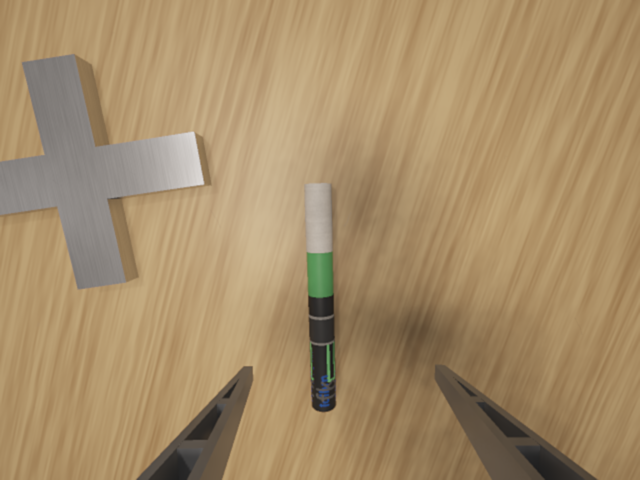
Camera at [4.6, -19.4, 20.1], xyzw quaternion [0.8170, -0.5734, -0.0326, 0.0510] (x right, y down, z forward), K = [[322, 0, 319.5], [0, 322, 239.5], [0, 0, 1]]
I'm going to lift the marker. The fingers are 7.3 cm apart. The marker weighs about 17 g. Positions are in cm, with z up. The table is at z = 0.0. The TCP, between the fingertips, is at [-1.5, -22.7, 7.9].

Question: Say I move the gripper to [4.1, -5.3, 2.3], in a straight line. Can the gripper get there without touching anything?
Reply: Yes.
